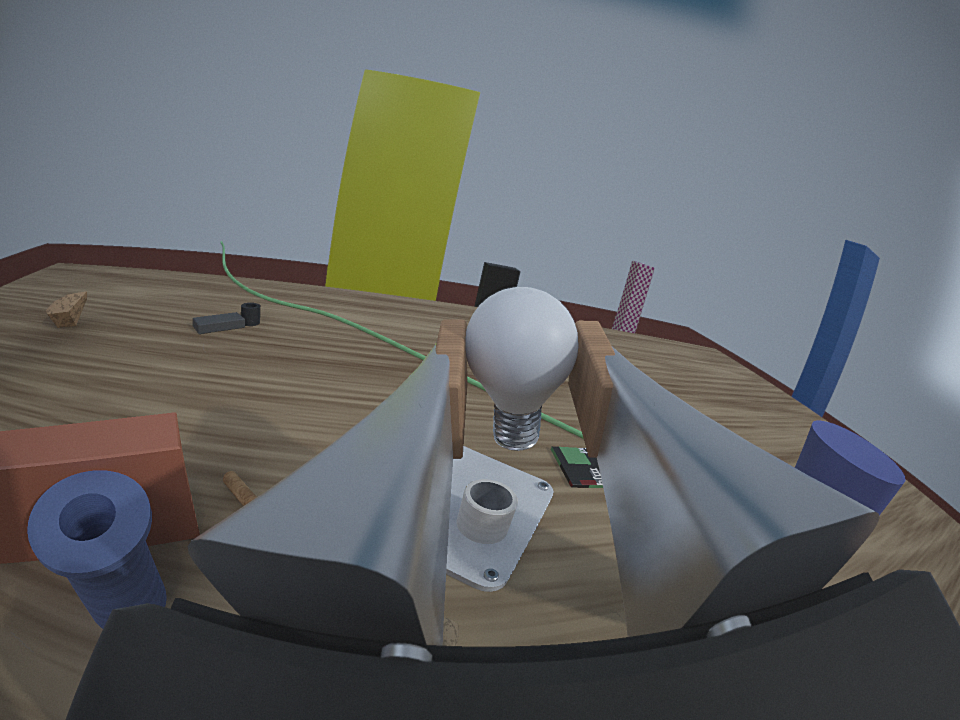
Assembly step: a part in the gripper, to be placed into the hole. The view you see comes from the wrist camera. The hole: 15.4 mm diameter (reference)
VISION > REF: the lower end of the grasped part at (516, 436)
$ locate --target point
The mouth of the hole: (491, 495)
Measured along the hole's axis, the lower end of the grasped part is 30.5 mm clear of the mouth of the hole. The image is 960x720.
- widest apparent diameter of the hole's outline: 44 px
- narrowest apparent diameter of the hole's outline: 27 px
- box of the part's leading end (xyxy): [493, 422, 538, 451]
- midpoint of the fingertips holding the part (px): (519, 353)
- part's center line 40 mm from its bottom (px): (523, 313)
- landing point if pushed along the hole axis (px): (492, 511)
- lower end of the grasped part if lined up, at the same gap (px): (513, 422)

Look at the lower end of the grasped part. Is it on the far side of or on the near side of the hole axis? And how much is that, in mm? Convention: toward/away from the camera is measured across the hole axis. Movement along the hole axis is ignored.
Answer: near side, 8.1 mm

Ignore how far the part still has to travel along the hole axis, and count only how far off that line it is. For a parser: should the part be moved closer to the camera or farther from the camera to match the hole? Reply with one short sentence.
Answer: It should be moved farther from the camera.

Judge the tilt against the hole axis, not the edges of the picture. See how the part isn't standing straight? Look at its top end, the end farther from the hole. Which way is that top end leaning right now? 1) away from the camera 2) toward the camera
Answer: 2

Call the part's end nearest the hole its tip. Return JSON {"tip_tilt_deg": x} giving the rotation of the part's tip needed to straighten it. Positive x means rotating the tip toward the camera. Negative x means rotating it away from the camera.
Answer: {"tip_tilt_deg": 12.2}
